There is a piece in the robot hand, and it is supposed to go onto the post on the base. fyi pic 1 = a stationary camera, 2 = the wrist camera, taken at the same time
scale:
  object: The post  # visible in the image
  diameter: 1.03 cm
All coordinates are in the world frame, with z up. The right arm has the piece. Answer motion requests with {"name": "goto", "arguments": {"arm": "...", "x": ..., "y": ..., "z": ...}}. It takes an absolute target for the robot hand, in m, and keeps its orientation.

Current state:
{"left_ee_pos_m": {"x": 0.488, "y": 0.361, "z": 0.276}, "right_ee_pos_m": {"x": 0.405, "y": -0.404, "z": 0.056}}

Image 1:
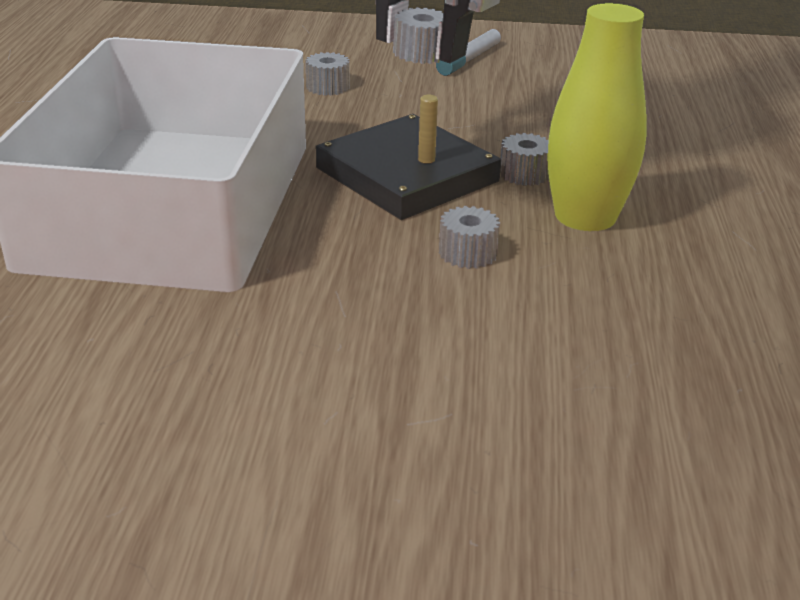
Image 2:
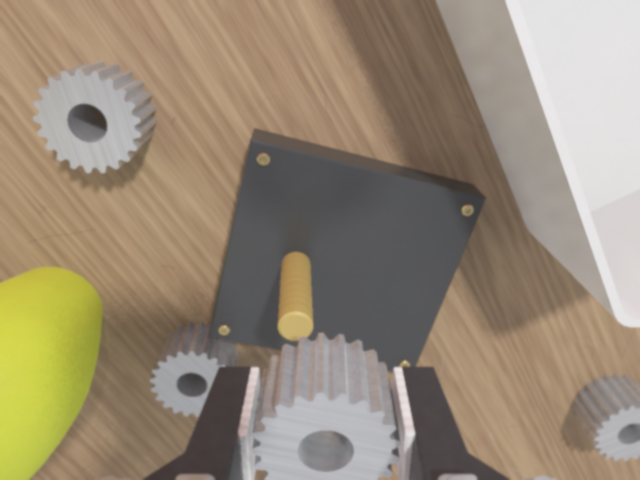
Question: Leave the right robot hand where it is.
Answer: {"name": "goto", "arguments": {"arm": "right", "x": 0.405, "y": -0.404, "z": 0.056}}
